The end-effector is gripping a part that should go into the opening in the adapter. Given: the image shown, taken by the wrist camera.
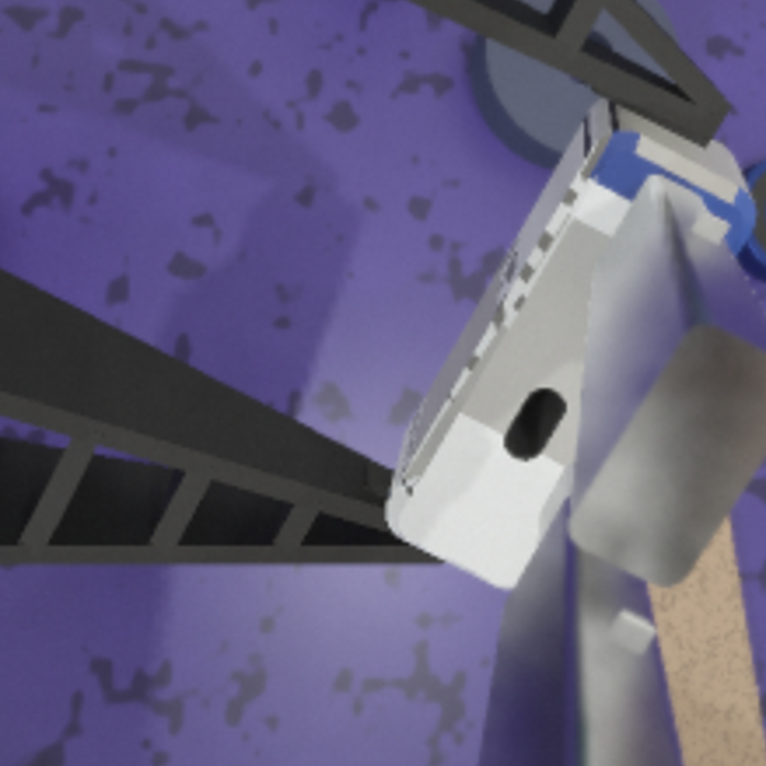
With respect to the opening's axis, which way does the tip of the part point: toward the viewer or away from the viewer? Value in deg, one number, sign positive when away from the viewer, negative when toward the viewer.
0

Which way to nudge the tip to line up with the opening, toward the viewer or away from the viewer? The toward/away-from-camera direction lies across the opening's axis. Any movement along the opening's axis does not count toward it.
away

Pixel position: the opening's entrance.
(534, 424)

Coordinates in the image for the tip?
(568, 490)

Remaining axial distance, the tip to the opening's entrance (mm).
17 mm

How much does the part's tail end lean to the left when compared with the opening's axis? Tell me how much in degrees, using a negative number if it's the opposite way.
0

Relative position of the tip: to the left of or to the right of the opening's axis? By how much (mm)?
3 mm right

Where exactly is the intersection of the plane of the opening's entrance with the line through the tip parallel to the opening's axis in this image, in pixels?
(568, 390)

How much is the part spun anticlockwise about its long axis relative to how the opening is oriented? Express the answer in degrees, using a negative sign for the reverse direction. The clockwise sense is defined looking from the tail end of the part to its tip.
1

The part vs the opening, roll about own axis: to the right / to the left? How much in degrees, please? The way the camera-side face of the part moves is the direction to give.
1° left

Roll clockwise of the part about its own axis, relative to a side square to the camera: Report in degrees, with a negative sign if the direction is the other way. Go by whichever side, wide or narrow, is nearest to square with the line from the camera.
27
